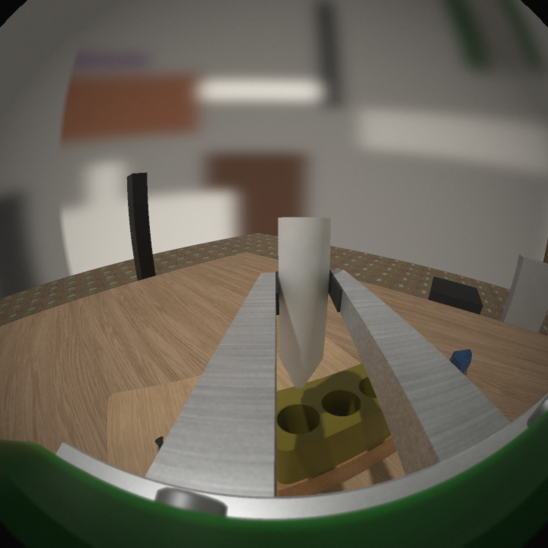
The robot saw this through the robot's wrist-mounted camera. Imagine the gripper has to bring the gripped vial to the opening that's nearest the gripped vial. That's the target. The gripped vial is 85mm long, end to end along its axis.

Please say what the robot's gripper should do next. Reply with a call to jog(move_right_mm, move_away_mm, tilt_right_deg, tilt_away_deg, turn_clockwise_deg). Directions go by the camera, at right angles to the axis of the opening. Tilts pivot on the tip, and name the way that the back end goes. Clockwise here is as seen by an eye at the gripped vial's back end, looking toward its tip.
jog(0.1, -1.0, -2, 1, 0)
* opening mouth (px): [298, 417]
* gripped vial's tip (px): [299, 384]
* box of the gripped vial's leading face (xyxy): [294, 381, 304, 388]
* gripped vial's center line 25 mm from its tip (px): [301, 346]
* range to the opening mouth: 14.4 cm
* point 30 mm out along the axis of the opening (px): [299, 379]
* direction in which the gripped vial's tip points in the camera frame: [0.01, 0.98, 0.22]
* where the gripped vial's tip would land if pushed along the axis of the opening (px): [298, 416]
